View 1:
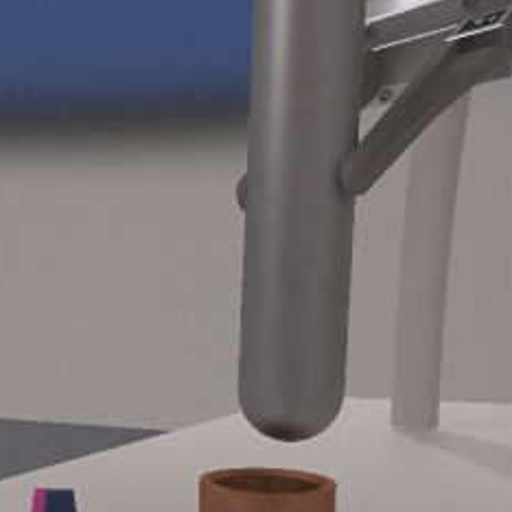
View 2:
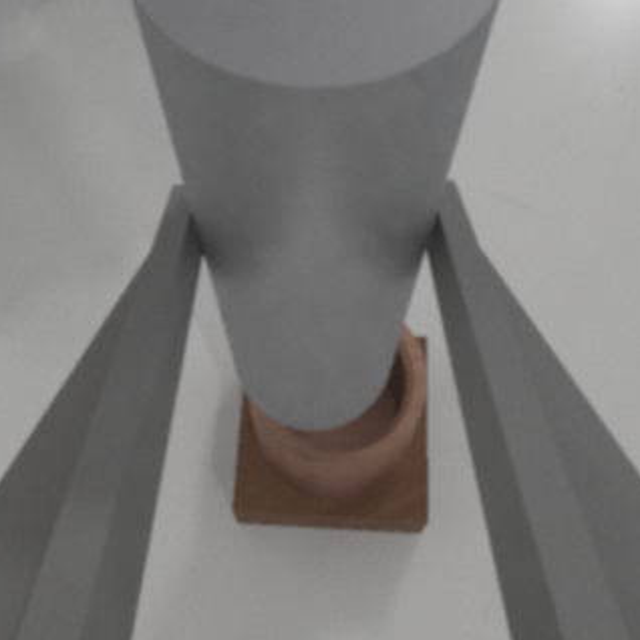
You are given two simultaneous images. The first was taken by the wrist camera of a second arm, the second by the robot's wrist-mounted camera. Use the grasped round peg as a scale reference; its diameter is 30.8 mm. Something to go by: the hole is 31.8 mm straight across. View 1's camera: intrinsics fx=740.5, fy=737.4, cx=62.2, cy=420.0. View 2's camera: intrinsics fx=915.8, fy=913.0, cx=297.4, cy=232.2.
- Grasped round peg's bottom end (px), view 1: (287, 440)
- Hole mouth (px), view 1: (266, 480)
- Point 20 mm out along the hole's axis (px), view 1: (267, 415)
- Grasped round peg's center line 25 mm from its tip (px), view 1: (291, 358)
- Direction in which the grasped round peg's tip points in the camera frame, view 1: [-0.02, 1.00, 0.09]
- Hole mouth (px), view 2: (336, 375)
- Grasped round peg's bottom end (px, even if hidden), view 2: (313, 370)
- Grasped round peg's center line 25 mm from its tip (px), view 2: (313, 335)
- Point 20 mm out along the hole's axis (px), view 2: (338, 345)
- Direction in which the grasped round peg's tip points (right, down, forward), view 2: [0.01, 0.40, 0.91]
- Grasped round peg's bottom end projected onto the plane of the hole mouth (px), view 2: (313, 388)
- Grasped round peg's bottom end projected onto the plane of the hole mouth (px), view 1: (286, 481)

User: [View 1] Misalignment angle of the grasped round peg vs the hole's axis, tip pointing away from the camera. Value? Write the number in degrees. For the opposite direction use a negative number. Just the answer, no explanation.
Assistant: -3

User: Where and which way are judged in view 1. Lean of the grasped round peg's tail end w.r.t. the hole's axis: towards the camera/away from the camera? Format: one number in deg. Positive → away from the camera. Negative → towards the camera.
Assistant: 3

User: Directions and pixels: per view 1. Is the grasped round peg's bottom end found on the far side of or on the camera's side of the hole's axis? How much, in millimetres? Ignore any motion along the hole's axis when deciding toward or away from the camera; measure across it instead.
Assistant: 0.3 mm to the camera's side

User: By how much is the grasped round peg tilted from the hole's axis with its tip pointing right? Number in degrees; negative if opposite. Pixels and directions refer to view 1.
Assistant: -1
